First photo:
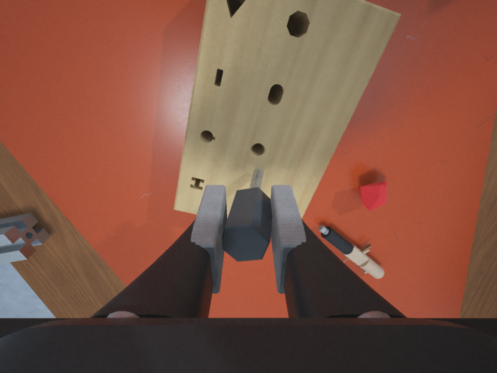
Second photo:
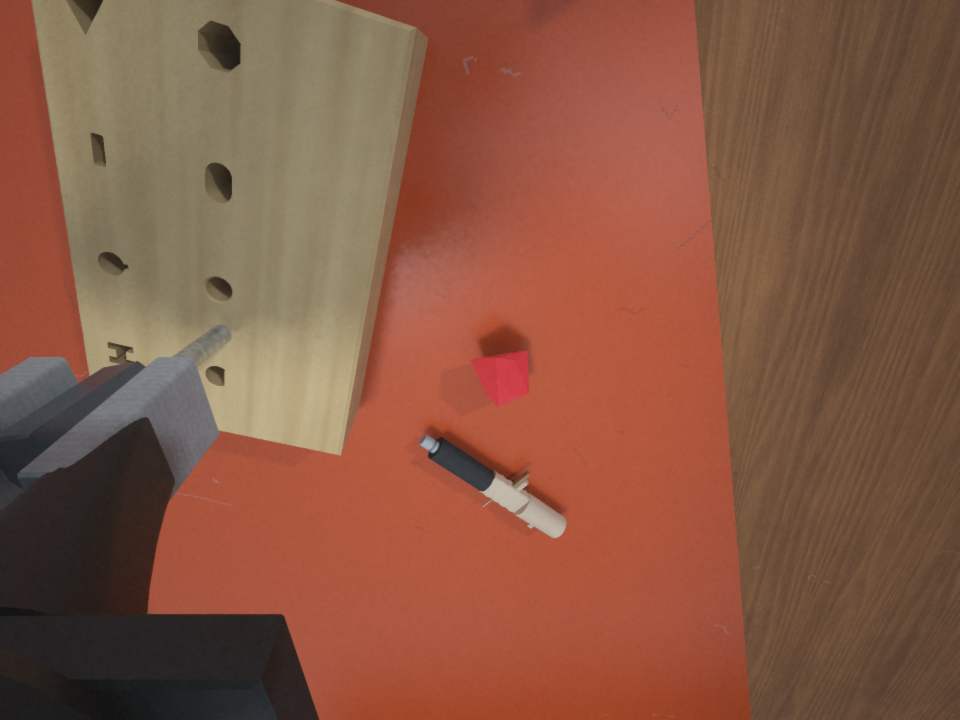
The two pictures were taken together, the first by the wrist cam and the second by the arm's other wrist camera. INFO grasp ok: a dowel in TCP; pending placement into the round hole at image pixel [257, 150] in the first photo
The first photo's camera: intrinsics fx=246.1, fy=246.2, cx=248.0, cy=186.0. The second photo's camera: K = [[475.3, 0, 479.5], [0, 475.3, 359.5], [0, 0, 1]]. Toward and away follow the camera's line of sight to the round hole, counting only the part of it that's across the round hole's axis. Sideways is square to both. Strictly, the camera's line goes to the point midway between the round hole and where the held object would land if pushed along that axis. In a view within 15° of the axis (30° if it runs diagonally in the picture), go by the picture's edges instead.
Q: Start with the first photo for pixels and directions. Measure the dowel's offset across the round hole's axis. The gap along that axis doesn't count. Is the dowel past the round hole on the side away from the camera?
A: Yes

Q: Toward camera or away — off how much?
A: 9 mm away from the camera.

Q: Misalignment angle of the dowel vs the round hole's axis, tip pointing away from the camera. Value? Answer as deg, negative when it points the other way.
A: 1

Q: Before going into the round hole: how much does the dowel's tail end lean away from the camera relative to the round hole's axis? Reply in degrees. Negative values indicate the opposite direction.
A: -1

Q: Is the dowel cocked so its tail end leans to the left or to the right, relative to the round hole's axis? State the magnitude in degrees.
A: 7 deg left

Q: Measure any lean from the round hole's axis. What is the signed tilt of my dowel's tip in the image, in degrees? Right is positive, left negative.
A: 7°
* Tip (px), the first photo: (258, 172)
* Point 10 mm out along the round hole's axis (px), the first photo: (258, 159)
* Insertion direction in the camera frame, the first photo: [0.00, -0.50, 0.86]
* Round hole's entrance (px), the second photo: (218, 290)
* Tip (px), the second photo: (222, 333)
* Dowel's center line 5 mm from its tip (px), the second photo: (209, 343)
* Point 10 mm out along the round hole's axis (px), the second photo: (195, 307)
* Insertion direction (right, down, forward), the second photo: [0.00, -0.50, 0.86]
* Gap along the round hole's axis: 4 mm
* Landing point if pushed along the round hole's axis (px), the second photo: (230, 326)
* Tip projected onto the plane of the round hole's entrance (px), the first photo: (258, 168)
